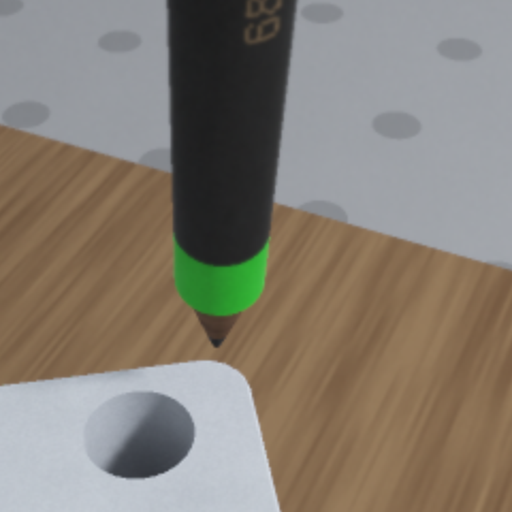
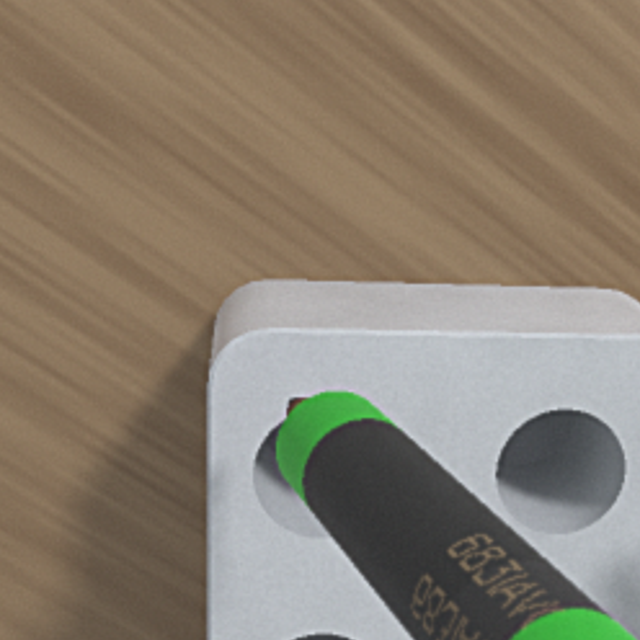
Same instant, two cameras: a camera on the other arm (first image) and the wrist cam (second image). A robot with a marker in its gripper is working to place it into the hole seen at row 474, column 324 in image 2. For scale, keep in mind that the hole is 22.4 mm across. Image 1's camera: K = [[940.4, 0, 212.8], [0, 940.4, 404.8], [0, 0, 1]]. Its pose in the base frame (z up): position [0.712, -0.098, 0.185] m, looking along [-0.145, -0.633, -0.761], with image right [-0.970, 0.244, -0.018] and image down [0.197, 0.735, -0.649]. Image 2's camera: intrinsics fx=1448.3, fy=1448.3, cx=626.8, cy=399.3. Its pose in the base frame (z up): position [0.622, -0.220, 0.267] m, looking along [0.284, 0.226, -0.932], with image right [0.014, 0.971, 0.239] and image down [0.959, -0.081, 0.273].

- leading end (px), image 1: (216, 344)
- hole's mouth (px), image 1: (138, 433)
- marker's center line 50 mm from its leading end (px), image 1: (224, 161)
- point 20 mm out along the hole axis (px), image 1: (130, 364)
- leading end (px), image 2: (292, 403)
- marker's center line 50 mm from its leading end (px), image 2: (398, 515)
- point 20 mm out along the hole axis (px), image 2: (329, 516)
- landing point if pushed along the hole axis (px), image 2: (290, 373)
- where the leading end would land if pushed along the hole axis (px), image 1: (217, 401)
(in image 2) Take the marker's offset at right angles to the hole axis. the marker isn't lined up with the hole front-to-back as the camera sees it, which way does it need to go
back, away from the camera
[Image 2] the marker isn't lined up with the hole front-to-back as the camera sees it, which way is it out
forward, toward the camera
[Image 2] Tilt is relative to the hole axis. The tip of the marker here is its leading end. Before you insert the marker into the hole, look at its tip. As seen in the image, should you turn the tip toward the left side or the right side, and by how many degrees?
The right side, 13 degrees
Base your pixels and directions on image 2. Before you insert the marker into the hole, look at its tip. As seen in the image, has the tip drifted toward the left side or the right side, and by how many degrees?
The left side, 13 degrees
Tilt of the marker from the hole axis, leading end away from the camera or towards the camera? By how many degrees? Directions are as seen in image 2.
towards, 1°
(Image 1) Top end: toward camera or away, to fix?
away
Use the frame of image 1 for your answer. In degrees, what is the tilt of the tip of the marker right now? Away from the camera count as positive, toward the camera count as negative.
+13°
